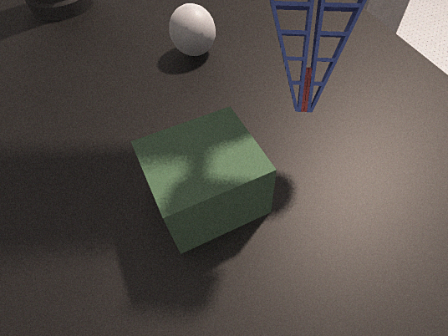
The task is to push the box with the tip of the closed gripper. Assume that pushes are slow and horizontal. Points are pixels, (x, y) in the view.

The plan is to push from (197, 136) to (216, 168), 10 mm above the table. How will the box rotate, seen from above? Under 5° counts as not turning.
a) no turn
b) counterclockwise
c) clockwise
c
